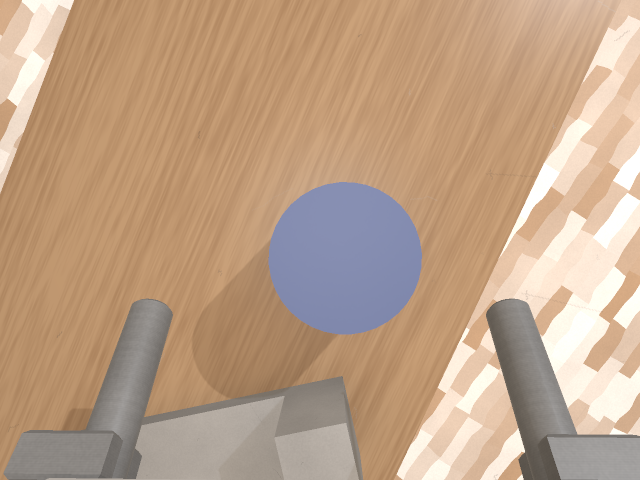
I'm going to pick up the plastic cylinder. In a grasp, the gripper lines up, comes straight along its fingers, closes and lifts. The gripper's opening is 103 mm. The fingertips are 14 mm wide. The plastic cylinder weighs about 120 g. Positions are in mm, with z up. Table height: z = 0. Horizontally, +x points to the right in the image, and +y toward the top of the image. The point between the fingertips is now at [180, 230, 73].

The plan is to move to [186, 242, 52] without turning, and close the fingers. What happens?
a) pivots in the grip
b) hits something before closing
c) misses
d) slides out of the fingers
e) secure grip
e

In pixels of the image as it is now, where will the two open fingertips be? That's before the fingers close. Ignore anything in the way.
[209, 265] and [482, 264]
